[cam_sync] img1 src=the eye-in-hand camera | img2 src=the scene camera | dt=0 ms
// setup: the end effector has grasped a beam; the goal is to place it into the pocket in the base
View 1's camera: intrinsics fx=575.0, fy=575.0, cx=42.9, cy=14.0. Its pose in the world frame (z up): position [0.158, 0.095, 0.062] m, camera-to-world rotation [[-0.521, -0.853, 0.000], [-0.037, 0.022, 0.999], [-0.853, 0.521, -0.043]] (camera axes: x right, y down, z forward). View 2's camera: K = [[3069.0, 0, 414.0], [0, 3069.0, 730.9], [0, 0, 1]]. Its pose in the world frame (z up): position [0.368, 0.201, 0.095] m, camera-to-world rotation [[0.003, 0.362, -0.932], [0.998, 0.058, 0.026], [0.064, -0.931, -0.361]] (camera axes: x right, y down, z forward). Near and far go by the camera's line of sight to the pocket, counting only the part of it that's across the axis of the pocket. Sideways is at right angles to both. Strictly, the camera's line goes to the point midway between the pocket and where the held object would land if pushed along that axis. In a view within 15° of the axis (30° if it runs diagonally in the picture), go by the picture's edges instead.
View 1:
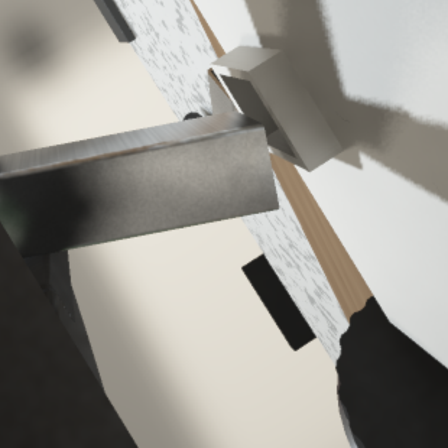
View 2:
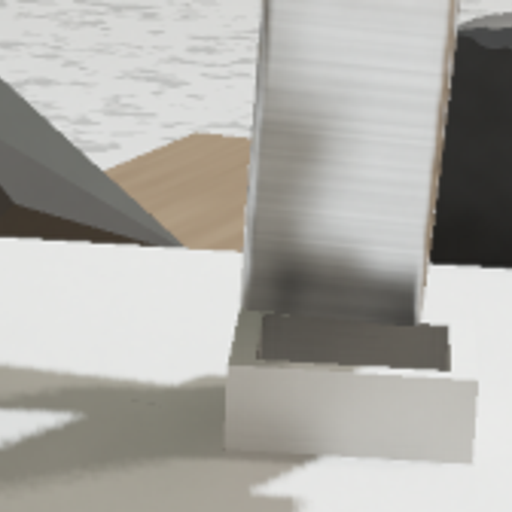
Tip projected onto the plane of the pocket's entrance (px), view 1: [277, 143]

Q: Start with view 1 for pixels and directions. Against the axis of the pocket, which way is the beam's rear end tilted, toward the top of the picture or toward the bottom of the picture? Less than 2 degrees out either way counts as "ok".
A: Up

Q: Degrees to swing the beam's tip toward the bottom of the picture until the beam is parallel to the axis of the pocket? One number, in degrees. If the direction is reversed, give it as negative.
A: -20
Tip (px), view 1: [255, 156]
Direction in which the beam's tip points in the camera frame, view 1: [0.98, -0.19, 0.00]
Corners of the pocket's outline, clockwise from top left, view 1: [218, 73], [249, 81], [297, 158], [259, 140]
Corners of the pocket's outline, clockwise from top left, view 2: [263, 313], [449, 325], [451, 371], [255, 359]
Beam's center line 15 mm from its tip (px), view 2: [349, 110]
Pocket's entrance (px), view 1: [255, 113]
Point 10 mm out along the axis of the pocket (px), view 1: [209, 141]

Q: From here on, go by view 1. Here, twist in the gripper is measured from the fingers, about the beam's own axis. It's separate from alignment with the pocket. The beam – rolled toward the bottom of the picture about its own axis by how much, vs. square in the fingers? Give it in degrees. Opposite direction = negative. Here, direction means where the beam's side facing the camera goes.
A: 0
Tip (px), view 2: [334, 267]
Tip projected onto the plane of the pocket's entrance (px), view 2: [331, 322]
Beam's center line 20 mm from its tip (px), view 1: [147, 177]
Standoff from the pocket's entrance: 4.7 mm
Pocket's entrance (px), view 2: [355, 341]

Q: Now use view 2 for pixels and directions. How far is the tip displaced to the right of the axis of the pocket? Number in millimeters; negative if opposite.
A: -2.1

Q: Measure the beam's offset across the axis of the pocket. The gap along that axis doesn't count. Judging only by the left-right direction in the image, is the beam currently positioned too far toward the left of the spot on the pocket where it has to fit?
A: Yes

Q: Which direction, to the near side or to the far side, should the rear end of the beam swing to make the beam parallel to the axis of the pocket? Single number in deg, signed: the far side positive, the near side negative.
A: 21
